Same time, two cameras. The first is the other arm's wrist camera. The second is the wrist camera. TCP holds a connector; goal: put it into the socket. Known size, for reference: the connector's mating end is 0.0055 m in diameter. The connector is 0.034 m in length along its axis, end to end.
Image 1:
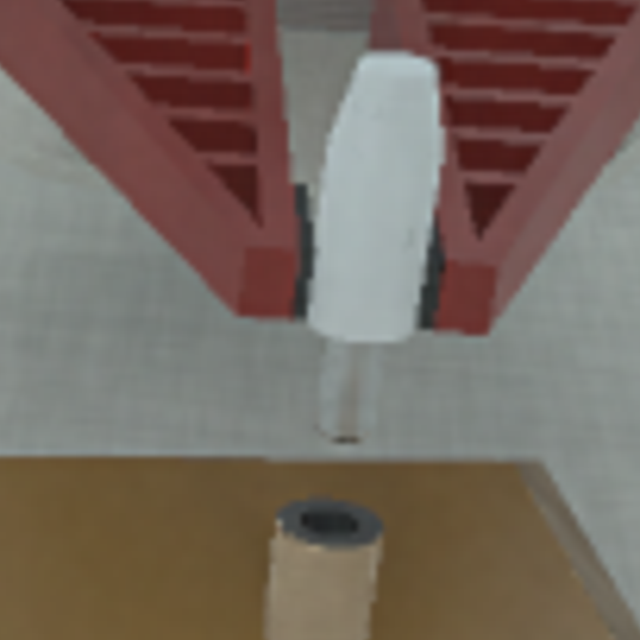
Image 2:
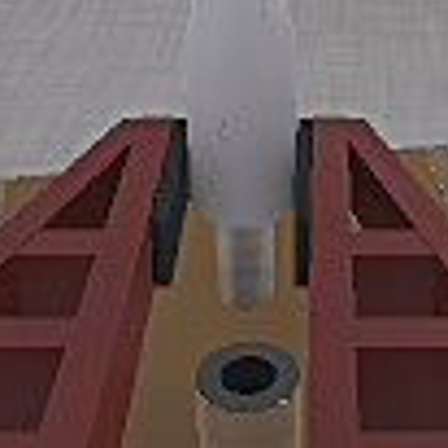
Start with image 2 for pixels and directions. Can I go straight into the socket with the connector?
Yes. It's lined up and straight, so push it straight in.
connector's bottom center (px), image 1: (343, 434)
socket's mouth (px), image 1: (330, 523)
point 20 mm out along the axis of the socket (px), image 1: (359, 321)
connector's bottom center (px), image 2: (246, 297)
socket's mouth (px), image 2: (248, 375)
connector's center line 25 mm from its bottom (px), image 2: (240, 60)
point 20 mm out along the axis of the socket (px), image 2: (243, 197)
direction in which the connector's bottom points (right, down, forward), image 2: [0.00, 0.95, 0.32]
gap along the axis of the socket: 9.0 mm
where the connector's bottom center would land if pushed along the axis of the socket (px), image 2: (248, 375)
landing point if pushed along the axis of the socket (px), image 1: (330, 523)
